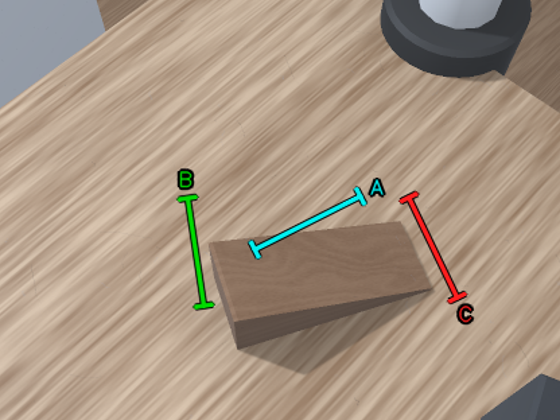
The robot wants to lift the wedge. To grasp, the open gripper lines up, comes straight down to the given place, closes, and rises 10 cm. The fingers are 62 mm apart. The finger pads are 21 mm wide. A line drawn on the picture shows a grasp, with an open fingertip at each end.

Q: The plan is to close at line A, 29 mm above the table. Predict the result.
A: A finger hits the wedge on the way in.
